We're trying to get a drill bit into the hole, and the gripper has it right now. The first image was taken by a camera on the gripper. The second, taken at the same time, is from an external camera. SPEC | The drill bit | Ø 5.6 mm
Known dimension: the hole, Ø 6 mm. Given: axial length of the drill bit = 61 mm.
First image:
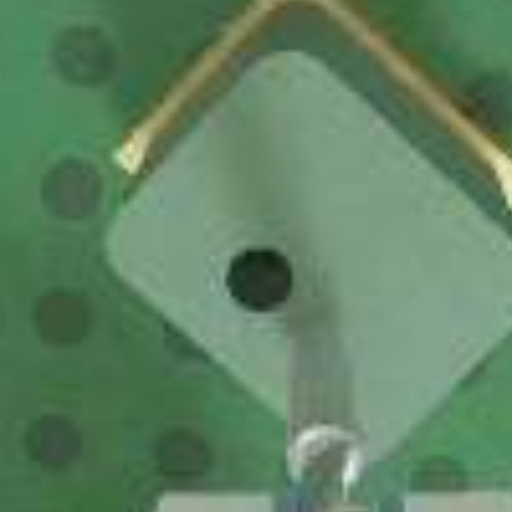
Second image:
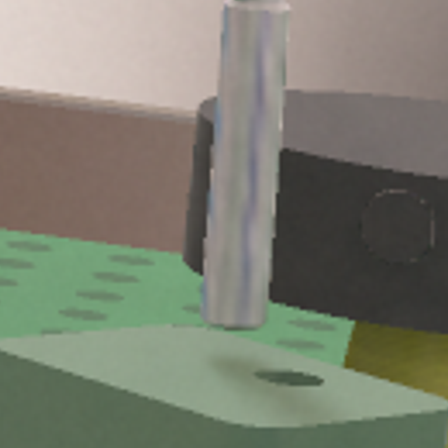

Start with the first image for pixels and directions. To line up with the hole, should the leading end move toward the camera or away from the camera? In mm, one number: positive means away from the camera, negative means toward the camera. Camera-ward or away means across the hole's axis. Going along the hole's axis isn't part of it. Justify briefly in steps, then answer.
The first image: leading end at [317, 353], hole at [259, 280]
The second image: leading end at [232, 325], hole at [289, 378]
Let g be the gap along the axis, d the offset away from the first image's camera, and s the offset to the right in the first image
s ≈ 5.6 mm
In the first image it looks 5.6 mm out along the axis: 0.26 g + 0.96 d - 0.06 s = 5.6
In the second image it looks 3.8 mm out along the axis: 0.98 g + 0.2 d + 0.01 s = 3.8
Solving: g = 2.7 mm, d = 5.4 mm
So: -5.4

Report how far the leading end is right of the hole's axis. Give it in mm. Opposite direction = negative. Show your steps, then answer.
Leading end at [317, 353], hole at [259, 280]
Gap along the axis ≈ 2.7 mm
Pushed straight in, it lands at [317, 344]
Its miss has a component of 63.0 px right
Scale that way ≈ 11.32 px/mm
Offset = 63.0 / 11.32 = 5.6 mm
So: 5.6

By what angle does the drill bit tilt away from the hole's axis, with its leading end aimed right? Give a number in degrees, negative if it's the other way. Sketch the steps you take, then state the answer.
Leading end at [317, 353]
30 mm back along its center line: [326, 476]
If it were straight, that would be at [313, 477]
The difference has a component of 12.8 px right
At about 13.84 px/mm, that's 12.8 / 13.84 = 0.9 mm
Its back end leans asin(0.9 / 30) = 2° that way, so its leading end points left
So: -2
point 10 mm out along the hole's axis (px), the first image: [255, 311]
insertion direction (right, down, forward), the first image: [0.00, -0.35, 0.94]
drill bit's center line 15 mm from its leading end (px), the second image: [246, 150]
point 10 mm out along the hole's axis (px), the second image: [302, 260]
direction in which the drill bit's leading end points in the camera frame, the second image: [-0.11, 0.96, 0.25]
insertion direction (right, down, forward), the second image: [-0.14, 0.96, 0.24]
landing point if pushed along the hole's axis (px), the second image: [229, 356]

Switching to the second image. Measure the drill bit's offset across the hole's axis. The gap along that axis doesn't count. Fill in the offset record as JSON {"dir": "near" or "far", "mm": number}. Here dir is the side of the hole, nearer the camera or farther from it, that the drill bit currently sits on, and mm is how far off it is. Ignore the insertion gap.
{"dir": "far", "mm": 5.8}

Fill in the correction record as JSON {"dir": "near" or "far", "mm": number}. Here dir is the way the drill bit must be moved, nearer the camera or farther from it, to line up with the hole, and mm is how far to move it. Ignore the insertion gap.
{"dir": "near", "mm": 5.8}
